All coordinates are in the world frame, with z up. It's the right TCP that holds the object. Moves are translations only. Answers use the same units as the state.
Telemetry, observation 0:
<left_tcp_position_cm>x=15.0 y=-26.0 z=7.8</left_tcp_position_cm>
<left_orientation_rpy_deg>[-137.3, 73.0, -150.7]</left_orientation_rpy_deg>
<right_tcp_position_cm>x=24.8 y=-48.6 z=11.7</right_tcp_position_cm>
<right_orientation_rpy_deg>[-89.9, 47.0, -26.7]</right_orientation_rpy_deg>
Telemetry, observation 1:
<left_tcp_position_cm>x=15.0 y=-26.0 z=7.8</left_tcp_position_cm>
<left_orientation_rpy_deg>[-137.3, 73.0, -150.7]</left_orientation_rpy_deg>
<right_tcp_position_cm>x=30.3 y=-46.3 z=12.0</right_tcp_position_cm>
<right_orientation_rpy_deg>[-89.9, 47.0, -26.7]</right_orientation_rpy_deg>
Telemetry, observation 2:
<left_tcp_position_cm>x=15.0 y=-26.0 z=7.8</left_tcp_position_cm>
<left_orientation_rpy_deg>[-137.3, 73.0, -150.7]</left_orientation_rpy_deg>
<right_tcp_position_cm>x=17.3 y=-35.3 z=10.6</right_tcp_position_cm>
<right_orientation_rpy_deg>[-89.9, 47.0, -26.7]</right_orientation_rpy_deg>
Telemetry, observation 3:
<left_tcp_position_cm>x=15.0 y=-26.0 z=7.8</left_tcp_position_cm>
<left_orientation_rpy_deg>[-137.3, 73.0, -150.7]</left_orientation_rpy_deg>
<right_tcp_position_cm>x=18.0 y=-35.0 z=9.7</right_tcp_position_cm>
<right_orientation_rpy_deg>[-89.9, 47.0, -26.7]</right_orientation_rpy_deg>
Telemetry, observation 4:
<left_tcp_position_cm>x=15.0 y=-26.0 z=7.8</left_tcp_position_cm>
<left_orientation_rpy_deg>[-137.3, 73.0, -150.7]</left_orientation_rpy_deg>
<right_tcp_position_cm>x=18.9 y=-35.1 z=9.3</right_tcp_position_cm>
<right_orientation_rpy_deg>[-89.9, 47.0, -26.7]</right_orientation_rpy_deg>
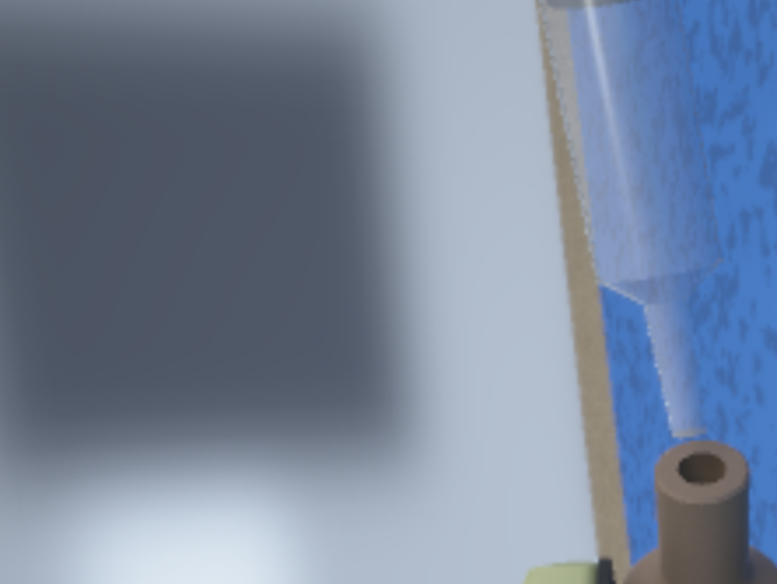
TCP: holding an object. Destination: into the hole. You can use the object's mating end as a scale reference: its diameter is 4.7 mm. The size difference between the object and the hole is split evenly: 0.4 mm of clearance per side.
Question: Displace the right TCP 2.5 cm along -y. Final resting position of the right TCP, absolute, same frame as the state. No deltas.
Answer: x=18.9 y=-37.6 z=9.3

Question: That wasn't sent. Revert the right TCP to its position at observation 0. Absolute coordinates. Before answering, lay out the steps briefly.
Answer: Now at x=18.9 y=-35.1 z=9.3
Move by x=5.9 y=-13.5 z=2.4
x: 18.9 + 5.9 = 24.8
y: -35.1 - 13.5 = -48.6
z: 9.3 + 2.4 = 11.7
Answer: x=24.8 y=-48.6 z=11.7
